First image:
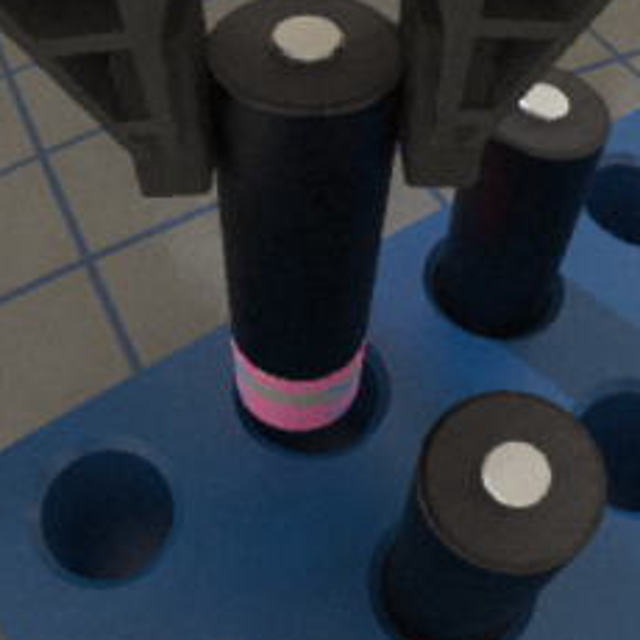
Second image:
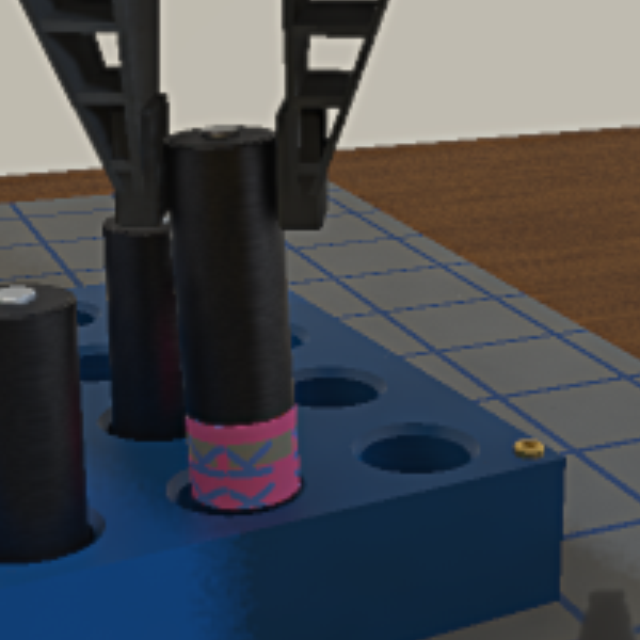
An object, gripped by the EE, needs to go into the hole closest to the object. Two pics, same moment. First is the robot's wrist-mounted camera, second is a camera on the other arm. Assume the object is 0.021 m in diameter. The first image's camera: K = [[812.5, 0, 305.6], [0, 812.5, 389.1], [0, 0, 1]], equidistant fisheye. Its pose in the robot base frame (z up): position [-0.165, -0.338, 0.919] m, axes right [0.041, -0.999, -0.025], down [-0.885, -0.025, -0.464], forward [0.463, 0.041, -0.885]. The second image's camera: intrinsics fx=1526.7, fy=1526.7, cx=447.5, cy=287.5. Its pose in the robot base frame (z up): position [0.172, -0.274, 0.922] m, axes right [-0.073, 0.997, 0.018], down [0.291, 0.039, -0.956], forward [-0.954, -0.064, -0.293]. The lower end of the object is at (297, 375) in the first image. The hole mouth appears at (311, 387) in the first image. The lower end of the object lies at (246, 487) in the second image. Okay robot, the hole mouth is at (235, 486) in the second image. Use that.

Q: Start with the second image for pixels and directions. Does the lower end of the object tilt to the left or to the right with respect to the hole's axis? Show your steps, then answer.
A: Lower end at (246, 487)
50 mm back along its center line: (228, 241)
If it were straight, that would be at (241, 241)
The difference has a component of 12.8 px to the left
At about 5.43 px/mm, that's 12.8 / 5.43 = 2.4 mm
Its upper end leans asin(2.4 / 50) = 3° that way, so its lower end points to the right
Answer: Right
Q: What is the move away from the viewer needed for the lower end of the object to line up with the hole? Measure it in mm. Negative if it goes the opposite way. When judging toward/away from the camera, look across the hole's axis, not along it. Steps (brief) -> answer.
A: The second image: lower end at (246, 487), hole at (235, 486)
The first image: lower end at (297, 375), hole at (311, 387)
Let g be the gap along the axis, d the offset away from the second image's camera, and s the offset to the right in the second image
s ≈ 2.0 mm
In the second image it looks -0.4 mm out along the axis: 0.91 g + 0.41 d = -0.4
In the first image it looks 2.1 mm out along the axis: 0.47 g - 0.88 d - 0.12 s = 2.1
Solving: g = 0.6 mm, d = -2.3 mm
Answer: +2.3
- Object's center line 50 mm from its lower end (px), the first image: (303, 175)
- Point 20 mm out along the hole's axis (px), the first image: (309, 325)
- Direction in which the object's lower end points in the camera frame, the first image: [-0.02, 0.47, 0.88]
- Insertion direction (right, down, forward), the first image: [0.03, 0.46, 0.89]
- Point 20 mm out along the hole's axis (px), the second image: (233, 391)
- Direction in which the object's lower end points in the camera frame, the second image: [0.03, 0.96, 0.29]
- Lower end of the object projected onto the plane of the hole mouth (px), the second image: (246, 490)
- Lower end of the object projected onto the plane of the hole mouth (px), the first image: (297, 377)
